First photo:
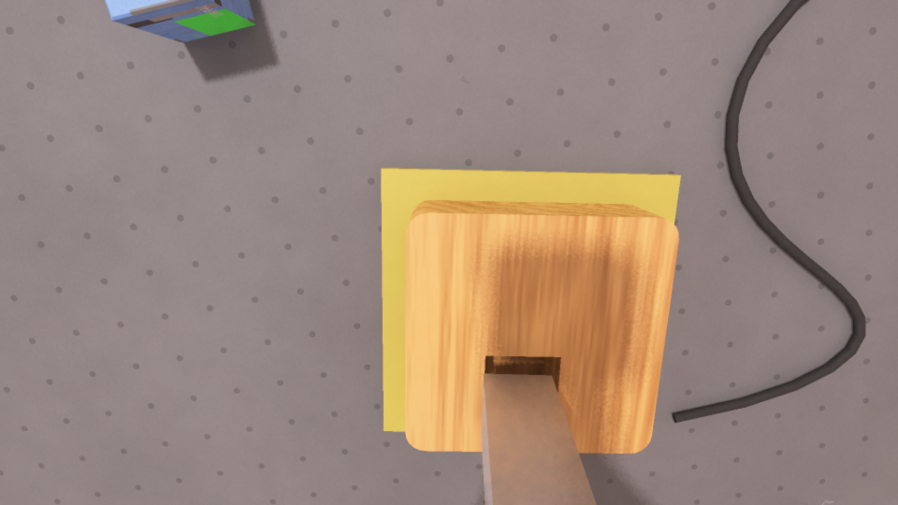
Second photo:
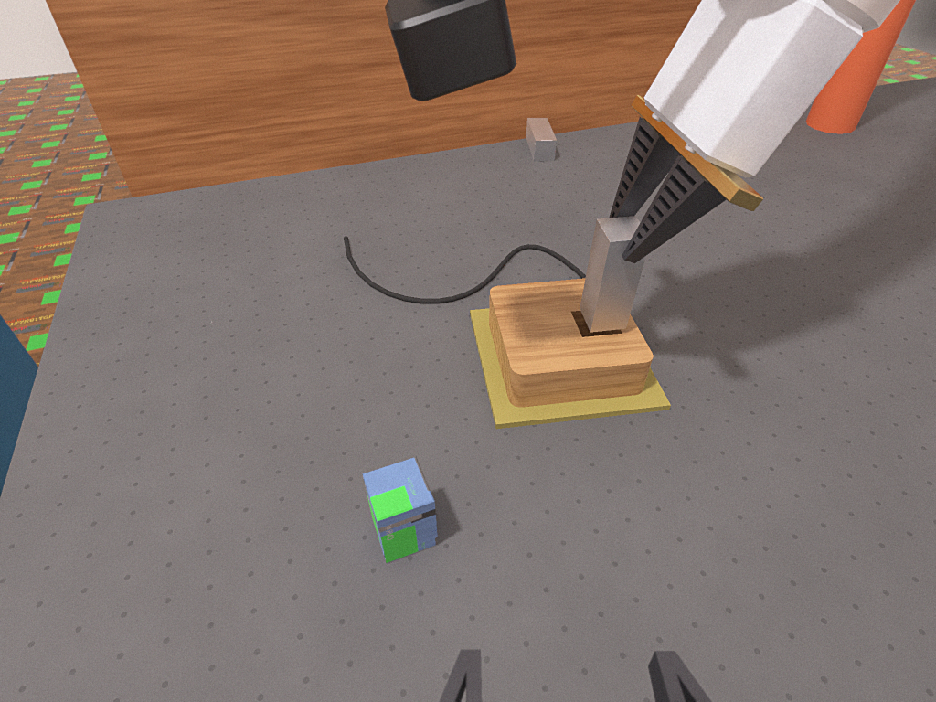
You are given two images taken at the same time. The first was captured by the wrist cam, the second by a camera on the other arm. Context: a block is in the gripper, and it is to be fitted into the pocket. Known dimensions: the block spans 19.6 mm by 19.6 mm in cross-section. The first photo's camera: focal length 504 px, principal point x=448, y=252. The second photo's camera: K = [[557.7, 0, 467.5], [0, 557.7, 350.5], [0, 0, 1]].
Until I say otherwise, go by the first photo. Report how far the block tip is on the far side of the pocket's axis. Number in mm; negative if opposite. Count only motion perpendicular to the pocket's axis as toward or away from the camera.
2

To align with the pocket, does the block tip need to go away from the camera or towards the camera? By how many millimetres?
towards, 2 mm

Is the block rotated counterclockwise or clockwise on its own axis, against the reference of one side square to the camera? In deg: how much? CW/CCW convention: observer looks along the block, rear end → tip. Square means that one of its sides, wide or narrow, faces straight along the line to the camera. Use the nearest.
clockwise, 12°

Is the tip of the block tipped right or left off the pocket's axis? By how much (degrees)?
right, 2°

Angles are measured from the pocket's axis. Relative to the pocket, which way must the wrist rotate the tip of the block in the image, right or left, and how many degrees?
Left, 2 degrees

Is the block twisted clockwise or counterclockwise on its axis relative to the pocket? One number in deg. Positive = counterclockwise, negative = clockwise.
1

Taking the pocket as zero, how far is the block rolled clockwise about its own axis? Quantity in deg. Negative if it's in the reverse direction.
-1

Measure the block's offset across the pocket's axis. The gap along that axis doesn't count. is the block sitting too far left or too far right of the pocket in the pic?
too far left

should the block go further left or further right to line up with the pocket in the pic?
further right
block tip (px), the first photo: x=515, y=404
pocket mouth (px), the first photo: x=521, y=390
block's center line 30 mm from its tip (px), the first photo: x=528, y=473
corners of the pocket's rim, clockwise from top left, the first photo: x=485, y=355, x=561, y=357, x=555, y=424, x=482, y=423
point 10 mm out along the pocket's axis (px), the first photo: x=526, y=409
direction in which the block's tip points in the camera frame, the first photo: [0.03, -0.25, 0.97]
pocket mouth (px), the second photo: x=596, y=322
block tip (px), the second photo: x=602, y=318
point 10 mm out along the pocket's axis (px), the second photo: x=598, y=307
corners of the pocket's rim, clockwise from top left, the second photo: x=570, y=311, x=609, y=307, x=622, y=333, x=582, y=337
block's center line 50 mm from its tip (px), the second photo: x=620, y=240
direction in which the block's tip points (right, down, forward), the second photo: [0.00, 0.71, 0.71]
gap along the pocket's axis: 4 mm
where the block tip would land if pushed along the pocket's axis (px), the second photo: x=601, y=324
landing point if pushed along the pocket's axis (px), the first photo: x=514, y=397

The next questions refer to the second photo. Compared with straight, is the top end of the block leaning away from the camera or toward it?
Toward

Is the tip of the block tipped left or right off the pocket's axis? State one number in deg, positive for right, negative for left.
-1

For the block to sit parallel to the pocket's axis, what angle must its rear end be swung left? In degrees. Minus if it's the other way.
1
